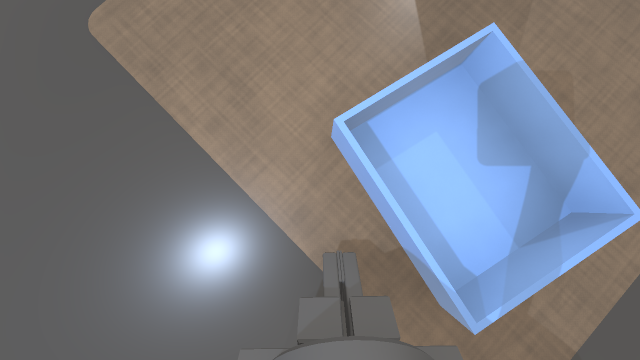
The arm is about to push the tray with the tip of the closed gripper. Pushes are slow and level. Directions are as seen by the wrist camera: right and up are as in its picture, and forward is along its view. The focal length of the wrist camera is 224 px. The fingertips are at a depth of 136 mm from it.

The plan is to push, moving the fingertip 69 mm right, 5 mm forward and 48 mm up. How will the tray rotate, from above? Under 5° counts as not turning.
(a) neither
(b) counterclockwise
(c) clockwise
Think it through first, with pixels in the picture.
The push goes from [338, 260] to [447, 181].
In the picture, it goes mostly right.
The center of mass is at [460, 172].
The push's line passes through the center of mass.
Pushing right, through the center of mass, slides it with almost no turn.
Answer: a

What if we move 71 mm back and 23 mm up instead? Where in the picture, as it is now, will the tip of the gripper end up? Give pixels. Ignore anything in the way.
[359, 268]
